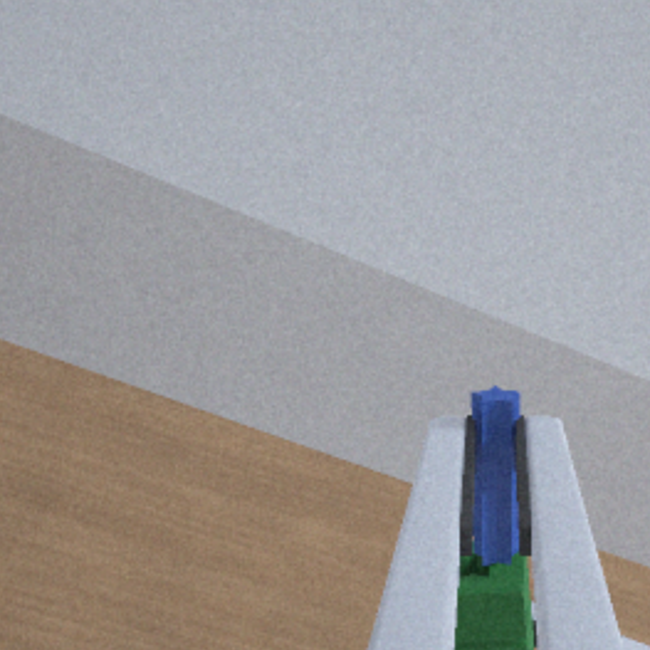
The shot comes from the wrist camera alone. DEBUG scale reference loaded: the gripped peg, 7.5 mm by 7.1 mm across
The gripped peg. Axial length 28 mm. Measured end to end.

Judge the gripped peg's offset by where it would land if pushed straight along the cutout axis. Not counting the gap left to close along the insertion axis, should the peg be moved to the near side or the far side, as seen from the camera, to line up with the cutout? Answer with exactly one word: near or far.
far
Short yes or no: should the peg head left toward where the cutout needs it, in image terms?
Yes
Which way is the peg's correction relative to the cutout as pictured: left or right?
Left
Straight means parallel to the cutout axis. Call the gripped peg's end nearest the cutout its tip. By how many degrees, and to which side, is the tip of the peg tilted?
5° to the left
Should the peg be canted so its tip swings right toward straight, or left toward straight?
Right
